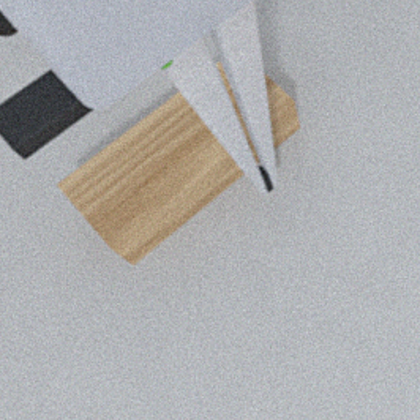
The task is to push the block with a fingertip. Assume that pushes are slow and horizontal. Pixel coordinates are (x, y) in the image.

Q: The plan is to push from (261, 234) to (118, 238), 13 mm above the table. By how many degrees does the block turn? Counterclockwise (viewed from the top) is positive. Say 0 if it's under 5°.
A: -9
